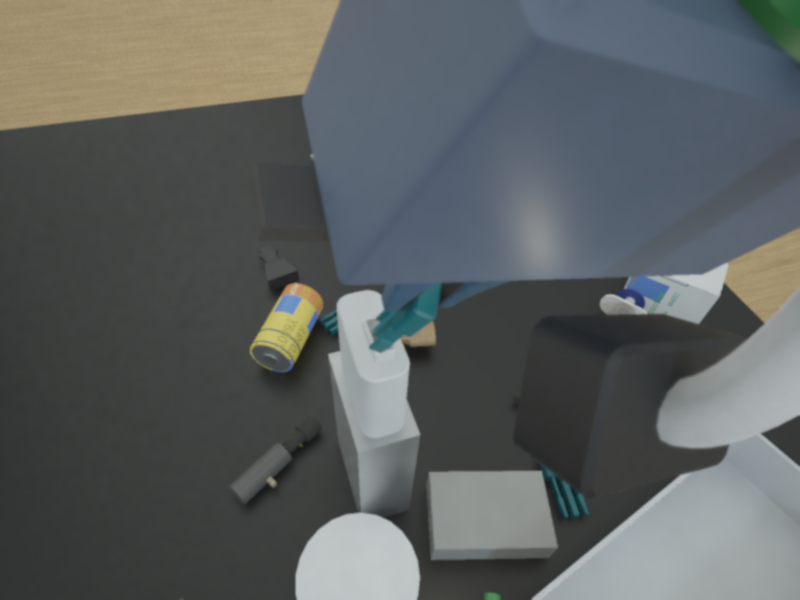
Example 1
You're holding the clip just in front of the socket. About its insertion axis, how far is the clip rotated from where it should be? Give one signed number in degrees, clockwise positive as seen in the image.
+27°

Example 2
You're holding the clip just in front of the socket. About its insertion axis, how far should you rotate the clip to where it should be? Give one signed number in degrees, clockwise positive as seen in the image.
-27°

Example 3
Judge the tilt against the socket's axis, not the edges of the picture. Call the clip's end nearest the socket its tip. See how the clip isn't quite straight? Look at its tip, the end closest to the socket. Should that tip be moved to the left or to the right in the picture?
Right

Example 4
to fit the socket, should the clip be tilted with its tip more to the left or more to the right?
right

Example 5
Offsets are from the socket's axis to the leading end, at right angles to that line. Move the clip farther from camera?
Yes

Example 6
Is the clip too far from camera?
No

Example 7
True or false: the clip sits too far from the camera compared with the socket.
False

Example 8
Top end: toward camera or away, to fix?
away

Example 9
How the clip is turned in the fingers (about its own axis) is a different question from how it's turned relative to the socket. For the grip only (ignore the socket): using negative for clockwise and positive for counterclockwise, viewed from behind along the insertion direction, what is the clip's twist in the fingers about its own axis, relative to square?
-27°

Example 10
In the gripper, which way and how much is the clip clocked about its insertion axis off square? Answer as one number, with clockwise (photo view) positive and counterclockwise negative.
27°

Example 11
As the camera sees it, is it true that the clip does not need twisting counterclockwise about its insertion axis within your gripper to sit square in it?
No
